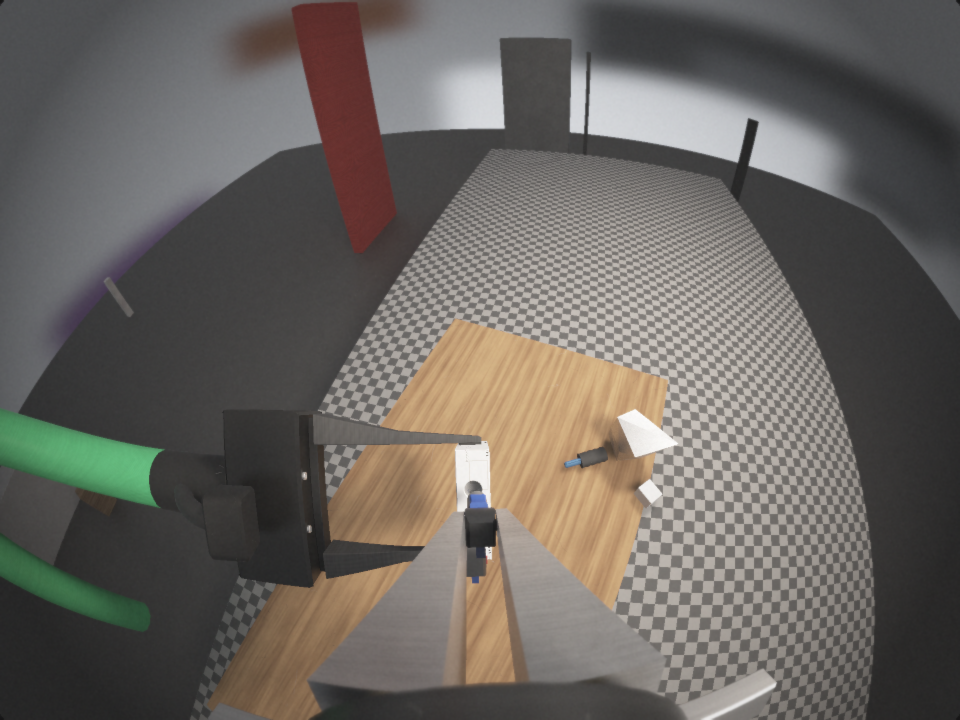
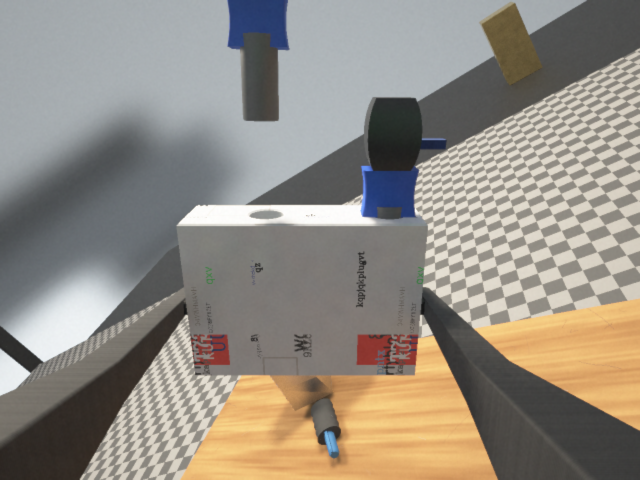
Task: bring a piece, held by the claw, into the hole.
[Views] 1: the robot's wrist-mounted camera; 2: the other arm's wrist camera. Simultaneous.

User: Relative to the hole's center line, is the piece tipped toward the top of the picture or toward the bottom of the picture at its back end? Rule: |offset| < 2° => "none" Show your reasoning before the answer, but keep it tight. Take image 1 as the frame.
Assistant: Tip at (476, 499)
50 mm back along its center line: (481, 535)
If it were straight, that would be at (476, 533)
The difference has a component of 2.2 px toward the bottom of the picture
At about 2.45 px/mm, that's 2.2 / 2.45 = 0.9 mm
Its back end leans asin(0.9 / 50) = 1° that way, so its tip points toward the top of the picture
Answer: none
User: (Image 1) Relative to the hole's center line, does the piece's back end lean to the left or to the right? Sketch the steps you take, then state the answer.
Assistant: Tip at (476, 499)
50 mm back along its center line: (481, 535)
If it were straight, that would be at (476, 533)
The difference has a component of 4.6 px to the right
At about 2.71 px/mm, that's 4.6 / 2.71 = 1.7 mm
Its back end leans asin(1.7 / 50) = 2° that way, so its tip points to the left
Answer: right
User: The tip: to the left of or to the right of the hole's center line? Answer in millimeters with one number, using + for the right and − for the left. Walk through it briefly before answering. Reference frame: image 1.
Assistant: Tip at (476, 499), hole at (473, 489)
Gap along the axis ≈ 26.0 mm
Pushed straight in, it lands at (476, 488)
Its miss has a component of 3.5 px to the right
Scale that way ≈ 1.76 px/mm
Offset = 3.5 / 1.76 = 2.0 mm
Answer: 2.0
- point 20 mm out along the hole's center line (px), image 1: (472, 498)
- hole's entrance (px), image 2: (266, 213)
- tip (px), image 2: (261, 120)
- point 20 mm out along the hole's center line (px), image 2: (263, 143)
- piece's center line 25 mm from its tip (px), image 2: (258, 18)
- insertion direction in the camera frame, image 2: [0.00, 0.94, 0.35]
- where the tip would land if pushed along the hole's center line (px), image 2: (265, 211)
